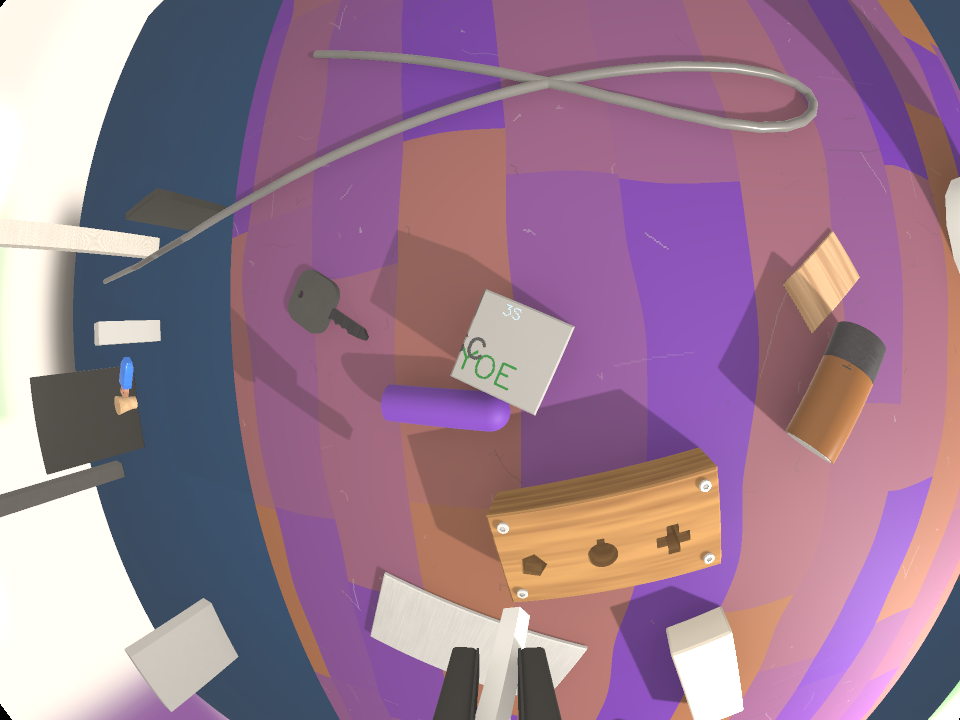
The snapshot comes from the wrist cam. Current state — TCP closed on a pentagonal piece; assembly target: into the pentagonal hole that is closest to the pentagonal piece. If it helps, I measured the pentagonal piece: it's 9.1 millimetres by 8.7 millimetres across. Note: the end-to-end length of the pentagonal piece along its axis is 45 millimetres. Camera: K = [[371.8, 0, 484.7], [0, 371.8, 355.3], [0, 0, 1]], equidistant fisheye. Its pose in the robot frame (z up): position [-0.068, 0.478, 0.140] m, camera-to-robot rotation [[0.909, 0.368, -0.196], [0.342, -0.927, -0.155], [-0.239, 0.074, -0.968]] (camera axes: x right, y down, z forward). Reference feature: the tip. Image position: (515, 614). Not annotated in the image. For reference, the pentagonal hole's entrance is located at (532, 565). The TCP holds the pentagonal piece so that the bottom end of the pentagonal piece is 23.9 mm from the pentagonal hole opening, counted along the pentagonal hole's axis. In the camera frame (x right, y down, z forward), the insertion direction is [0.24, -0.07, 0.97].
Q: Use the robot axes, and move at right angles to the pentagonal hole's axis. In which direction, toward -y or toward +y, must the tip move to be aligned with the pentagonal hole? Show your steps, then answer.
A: Move to the right ≈ 1.8 mm, along [0.97, 0.23, 0.00]
Move further from the camera ≈ -4.6 mm, along [0.23, -0.97, 0.00]
y: 1.8 × 0.23 + -4.6 × -0.97 = 4.9 mm
Answer: +y
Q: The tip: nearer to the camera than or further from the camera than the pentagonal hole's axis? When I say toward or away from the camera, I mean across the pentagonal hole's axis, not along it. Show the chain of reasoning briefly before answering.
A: Tip at (515, 614), pentagonal hole at (532, 565)
Gap along the axis ≈ 23.9 mm
Pushed straight in, it lands at (526, 573)
Its miss has a component of 9.1 px further from the camera
Scale that way ≈ 2.0 px/mm
Offset = 9.1 / 2.0 = 4.6 mm
Answer: further
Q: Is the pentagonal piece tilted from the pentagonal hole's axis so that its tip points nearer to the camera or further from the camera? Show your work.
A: If it were straight, the pentagonal piece would be seen about 45° from end-on
It's seen about 52° from end-on
Its back end leans 52 - 45 = 7° further from the camera, so its tip points nearer to the camera
Answer: nearer
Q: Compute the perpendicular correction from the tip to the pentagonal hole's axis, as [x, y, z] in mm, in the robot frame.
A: [0.7, 4.9, 0.0]
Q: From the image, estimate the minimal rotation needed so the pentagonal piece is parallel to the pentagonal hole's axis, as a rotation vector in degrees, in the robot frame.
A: [-6, -4, 0]
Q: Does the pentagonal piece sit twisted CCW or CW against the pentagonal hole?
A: It sits twisted 14° CW.
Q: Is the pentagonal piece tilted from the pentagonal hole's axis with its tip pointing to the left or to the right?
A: left
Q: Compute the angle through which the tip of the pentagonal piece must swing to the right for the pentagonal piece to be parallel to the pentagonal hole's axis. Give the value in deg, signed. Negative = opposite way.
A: +3
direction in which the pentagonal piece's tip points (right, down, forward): [0.21, -0.20, 0.96]
